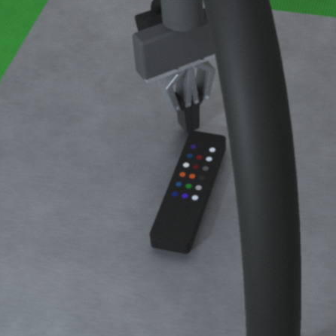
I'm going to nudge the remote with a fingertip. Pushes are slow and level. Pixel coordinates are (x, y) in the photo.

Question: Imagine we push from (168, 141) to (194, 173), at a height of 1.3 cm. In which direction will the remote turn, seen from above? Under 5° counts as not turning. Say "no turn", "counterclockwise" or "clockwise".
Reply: clockwise
